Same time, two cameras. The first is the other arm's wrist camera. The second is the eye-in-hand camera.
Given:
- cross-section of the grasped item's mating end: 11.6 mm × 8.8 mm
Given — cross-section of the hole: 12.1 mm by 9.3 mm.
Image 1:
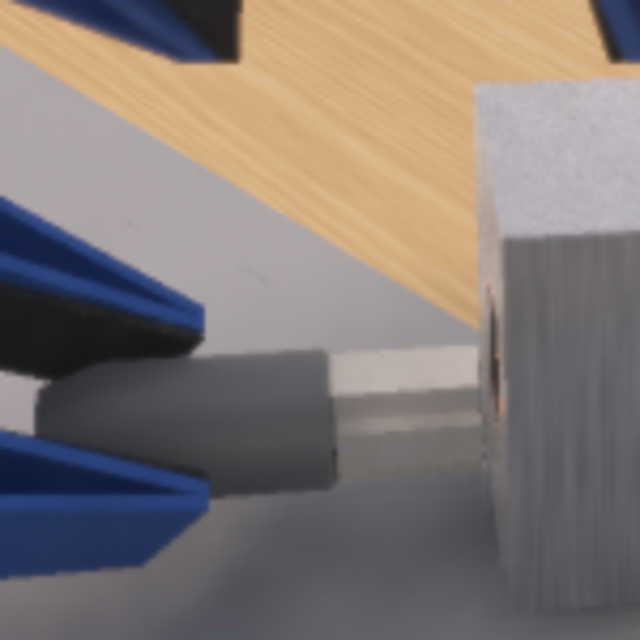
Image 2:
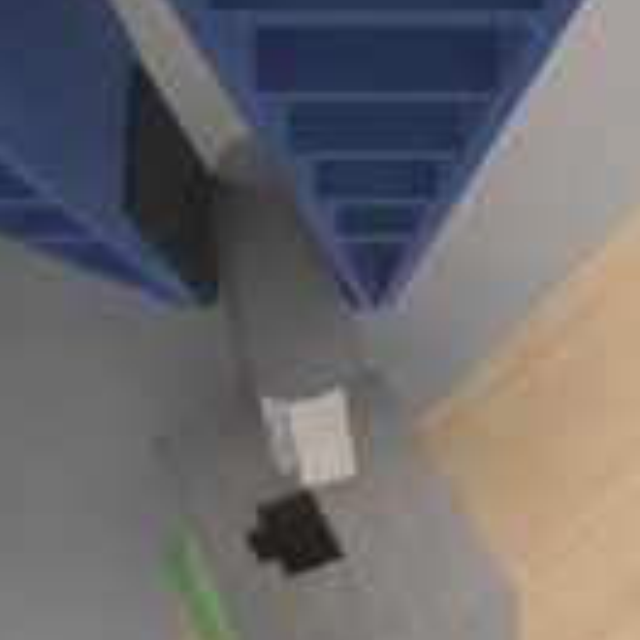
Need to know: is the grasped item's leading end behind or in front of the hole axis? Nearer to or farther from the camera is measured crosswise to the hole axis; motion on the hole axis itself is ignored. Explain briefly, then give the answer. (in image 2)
Image 2: tip at (318, 450), hole at (298, 532)
Image 1: tip at (480, 408), hole at (494, 355)
Let g be the gap along the axis, d the offset away from image 2's camera, and s the offset to the right in image 2
s ≈ 4.2 mm
In image 2 it looks 9.6 mm out along the axis: 0.66 g + 0.75 d - 0.02 s = 9.6
In image 1 it looks 1.8 mm out along the axis: 1.0 g + 0.05 d + 0.04 s = 1.8
Solving: g = 1.0 mm, d = 12.0 mm
Final answer: Behind
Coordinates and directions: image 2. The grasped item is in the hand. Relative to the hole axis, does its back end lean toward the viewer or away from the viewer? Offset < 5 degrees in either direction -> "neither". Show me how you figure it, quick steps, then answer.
If it were straight, the grasped item would be seen about 45° from end-on
It's seen about 45° from end-on
Its back end leans 45 - 45 = 0°
Final answer: neither
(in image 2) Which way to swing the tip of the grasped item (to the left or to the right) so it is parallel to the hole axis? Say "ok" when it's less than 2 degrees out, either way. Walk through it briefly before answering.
Tip at (318, 450)
30 mm back along its center line: (285, 260)
If it were straight, that would be at (285, 260)
The difference has a component of 0.0 px to the left
At about 9.28 px/mm, that's 0.0 / 9.28 = 0.0 mm
Its back end leans asin(0.0 / 30) = 0° that way
Final answer: ok
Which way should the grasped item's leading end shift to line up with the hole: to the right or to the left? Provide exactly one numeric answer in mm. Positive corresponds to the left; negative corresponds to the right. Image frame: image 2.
4.2
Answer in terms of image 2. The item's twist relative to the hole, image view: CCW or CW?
CW
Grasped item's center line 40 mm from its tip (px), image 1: (74, 436)
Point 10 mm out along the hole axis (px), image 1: (390, 362)
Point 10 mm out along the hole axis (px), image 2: (287, 476)
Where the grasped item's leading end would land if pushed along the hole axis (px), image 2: (319, 456)
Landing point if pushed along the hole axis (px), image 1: (490, 407)
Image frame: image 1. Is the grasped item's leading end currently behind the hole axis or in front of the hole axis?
Behind
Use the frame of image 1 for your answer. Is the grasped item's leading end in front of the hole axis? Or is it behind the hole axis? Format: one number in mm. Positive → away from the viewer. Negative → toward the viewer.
11.5
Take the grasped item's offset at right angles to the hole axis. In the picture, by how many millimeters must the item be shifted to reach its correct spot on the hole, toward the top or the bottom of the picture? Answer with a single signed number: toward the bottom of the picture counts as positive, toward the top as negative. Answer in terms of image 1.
-5.2 mm
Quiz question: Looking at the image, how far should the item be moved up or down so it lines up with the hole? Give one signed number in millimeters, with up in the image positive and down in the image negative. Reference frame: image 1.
+5.2 mm
